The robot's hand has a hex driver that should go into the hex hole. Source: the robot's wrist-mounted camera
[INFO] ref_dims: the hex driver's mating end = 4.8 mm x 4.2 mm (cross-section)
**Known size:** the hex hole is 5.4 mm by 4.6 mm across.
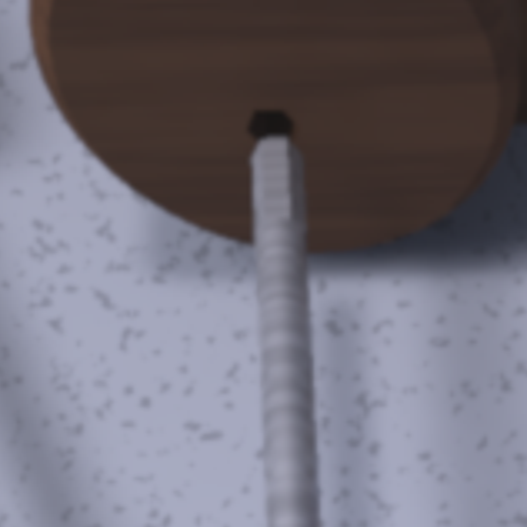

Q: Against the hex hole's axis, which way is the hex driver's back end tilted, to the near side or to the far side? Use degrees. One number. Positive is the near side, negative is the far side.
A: 2

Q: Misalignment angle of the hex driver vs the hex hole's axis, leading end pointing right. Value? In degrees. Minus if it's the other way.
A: -5

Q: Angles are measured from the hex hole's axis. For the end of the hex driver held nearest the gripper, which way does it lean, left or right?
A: right

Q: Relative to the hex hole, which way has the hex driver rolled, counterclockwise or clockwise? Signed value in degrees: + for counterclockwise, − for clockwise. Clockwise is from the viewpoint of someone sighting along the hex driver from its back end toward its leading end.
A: -3

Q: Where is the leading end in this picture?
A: (277, 154)

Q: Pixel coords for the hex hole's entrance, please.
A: (273, 129)

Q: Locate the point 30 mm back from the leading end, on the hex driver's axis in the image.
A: (288, 412)

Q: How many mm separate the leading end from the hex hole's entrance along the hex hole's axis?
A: 3.1 mm

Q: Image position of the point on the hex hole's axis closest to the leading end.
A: (271, 154)

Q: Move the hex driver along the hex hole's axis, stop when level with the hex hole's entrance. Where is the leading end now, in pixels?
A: (279, 129)

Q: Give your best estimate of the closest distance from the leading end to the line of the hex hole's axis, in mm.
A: 0.6 mm
